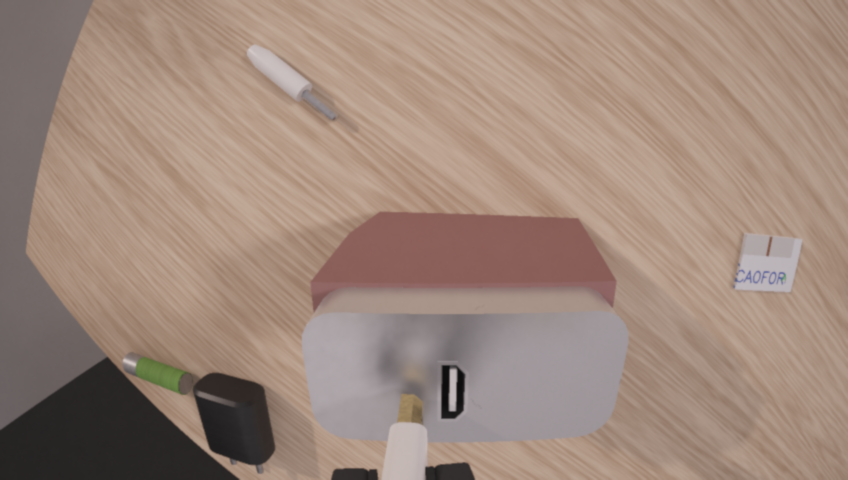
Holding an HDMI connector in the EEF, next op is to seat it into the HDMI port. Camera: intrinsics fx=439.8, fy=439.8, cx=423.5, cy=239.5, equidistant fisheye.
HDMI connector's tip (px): (413, 416)
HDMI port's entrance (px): (452, 393)
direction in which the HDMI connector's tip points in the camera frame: [0.06, -0.38, 0.92]
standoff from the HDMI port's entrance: 1.9 mm
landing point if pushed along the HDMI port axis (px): (413, 411)
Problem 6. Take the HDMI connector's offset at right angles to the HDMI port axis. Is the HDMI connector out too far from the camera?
Yes
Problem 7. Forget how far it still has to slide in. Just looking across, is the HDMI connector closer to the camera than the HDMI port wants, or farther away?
farther away
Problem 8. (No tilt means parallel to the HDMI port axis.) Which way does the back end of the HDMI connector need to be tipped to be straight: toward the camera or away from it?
The back end needs to be tipped toward the camera.
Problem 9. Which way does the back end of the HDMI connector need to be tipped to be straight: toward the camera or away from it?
The back end needs to be tipped toward the camera.
